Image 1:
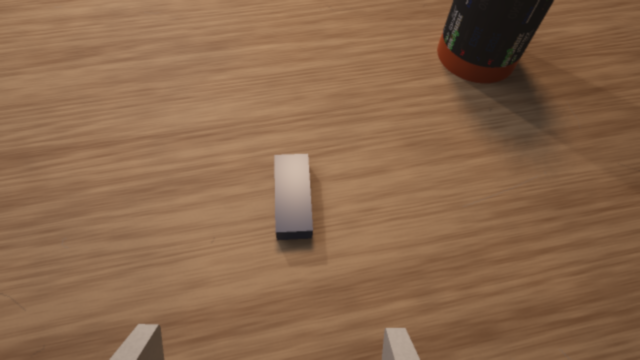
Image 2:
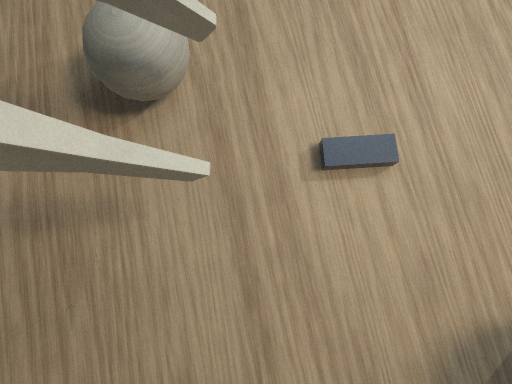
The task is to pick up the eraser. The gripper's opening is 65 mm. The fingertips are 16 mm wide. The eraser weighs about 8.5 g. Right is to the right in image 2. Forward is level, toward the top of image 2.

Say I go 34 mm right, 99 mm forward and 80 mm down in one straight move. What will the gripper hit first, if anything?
The ball
